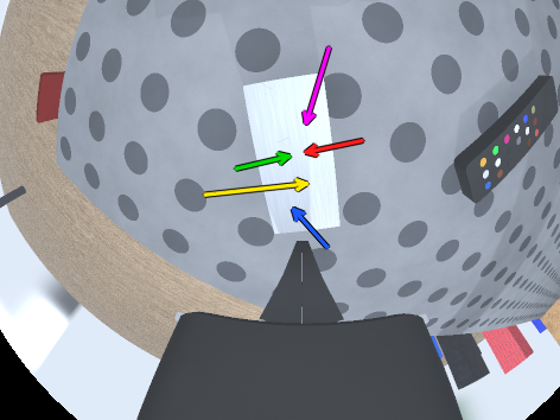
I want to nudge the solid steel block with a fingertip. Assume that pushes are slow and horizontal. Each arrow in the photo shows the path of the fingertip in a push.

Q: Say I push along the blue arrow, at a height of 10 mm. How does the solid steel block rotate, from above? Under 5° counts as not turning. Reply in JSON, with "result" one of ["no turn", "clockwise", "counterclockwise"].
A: {"result": "clockwise"}
